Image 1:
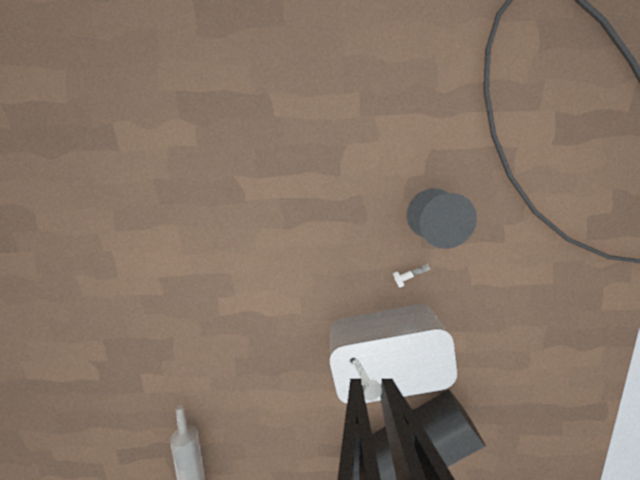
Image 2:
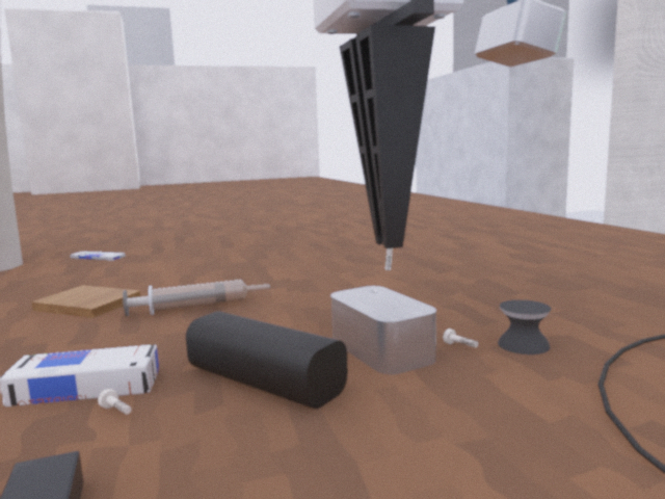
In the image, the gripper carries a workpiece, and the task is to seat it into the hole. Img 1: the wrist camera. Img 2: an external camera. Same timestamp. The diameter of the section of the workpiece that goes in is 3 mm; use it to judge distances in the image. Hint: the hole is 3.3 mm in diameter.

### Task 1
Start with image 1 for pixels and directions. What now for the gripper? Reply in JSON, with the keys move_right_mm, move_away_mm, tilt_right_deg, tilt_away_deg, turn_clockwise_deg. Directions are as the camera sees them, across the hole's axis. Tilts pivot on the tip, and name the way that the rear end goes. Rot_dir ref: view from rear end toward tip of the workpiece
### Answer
{"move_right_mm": -1.1, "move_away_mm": 7.7, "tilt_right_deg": -15, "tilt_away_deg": -3, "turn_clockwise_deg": 0}
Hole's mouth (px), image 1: (353,361)
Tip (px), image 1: (356,362)
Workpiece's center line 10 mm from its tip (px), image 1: (365,379)
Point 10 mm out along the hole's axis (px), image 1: (355,376)
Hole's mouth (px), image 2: (374,291)
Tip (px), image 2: (387,269)
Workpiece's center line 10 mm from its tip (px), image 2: (389,251)
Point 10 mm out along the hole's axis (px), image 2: (373,272)
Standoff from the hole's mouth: 11 mm
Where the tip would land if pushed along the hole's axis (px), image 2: (388,289)
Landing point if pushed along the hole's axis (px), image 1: (353,346)
